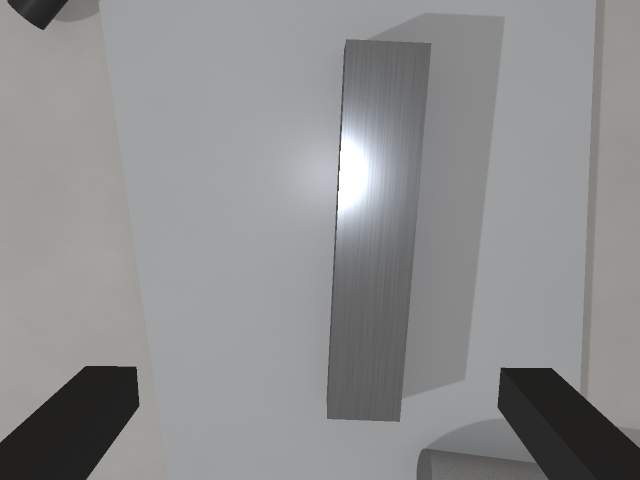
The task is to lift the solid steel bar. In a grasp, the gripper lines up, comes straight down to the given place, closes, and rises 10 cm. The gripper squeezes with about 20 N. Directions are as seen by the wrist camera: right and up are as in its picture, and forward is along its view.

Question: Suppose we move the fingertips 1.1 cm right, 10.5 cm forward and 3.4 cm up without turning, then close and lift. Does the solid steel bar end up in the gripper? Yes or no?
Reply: Yes

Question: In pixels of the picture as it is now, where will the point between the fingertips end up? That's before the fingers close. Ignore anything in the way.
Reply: (343, 244)
